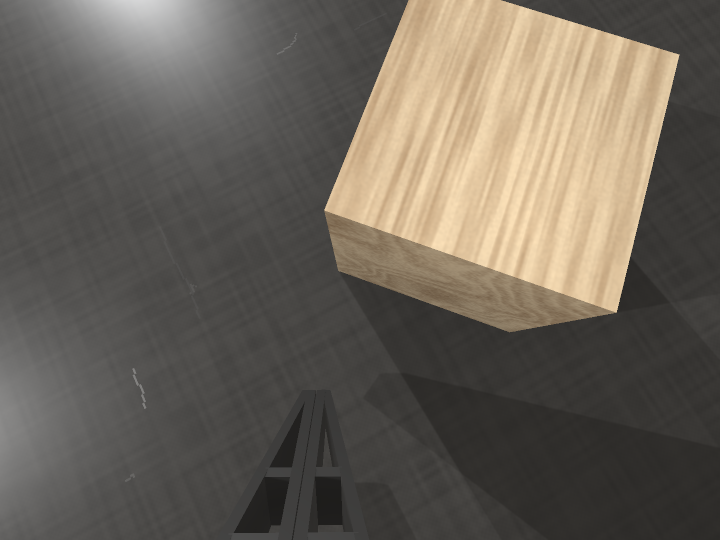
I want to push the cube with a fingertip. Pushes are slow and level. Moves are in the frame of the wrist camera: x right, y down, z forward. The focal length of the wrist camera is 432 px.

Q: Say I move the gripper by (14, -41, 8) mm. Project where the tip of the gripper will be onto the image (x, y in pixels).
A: (376, 232)

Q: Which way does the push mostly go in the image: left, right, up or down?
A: up

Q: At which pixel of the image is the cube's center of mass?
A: (472, 185)

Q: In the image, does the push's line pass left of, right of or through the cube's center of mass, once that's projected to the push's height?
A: Left of it

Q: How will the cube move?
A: It slides, and turns clockwise by about 15° (seen from above).

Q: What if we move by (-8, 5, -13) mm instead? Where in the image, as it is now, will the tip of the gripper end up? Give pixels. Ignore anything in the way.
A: (270, 443)
